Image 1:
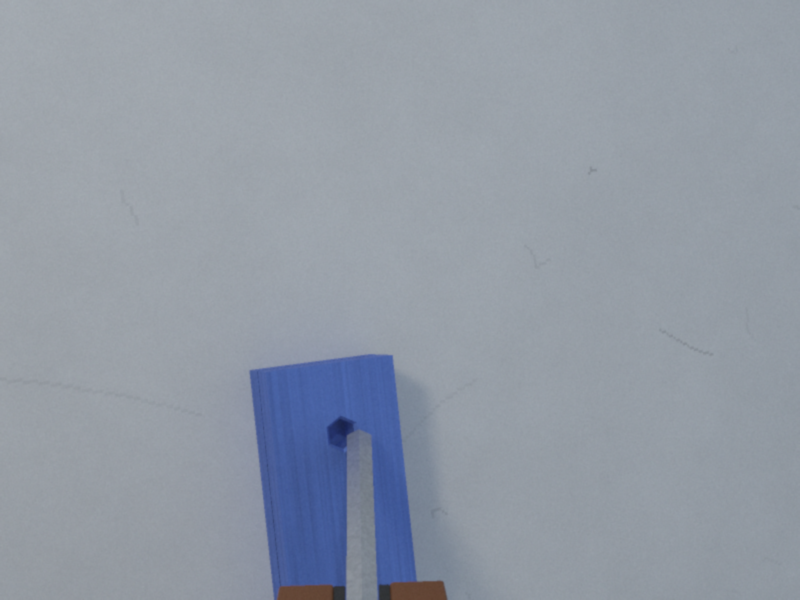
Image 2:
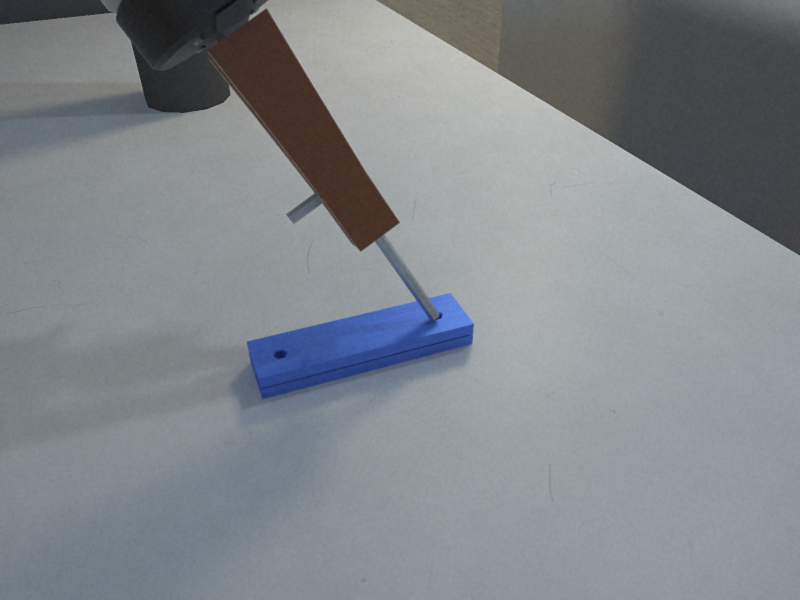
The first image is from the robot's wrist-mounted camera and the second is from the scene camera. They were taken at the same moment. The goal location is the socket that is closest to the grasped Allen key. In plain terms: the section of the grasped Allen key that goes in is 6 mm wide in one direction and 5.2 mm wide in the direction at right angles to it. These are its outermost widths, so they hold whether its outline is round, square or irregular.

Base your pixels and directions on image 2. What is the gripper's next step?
Tilt the grasped Allen key's tail end 33° to the right and 10° nearer to the camera, pivoting on its tip. Shift the grasped Allen key 3 mm further from the camera. Then push it straight in.
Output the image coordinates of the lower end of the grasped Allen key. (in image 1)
(359, 439)
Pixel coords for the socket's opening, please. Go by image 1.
(342, 434)
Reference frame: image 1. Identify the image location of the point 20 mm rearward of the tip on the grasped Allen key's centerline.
(360, 498)
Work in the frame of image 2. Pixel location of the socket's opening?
(435, 315)
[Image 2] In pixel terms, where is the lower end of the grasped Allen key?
(435, 317)
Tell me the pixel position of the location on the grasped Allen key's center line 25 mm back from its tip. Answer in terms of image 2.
(409, 279)
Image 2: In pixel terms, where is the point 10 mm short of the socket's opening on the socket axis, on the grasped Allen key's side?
(436, 300)
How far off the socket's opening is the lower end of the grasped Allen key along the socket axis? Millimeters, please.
2 mm
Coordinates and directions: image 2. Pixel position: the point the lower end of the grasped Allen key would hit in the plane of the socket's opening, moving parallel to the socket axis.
(435, 319)
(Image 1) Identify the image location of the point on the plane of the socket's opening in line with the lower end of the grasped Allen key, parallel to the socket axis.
(356, 439)
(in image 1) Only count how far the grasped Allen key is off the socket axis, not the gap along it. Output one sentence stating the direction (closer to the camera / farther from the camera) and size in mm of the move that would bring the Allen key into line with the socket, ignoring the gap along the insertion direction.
Move it 3 mm closer to the camera.
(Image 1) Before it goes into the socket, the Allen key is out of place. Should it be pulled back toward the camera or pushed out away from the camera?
Pulled back
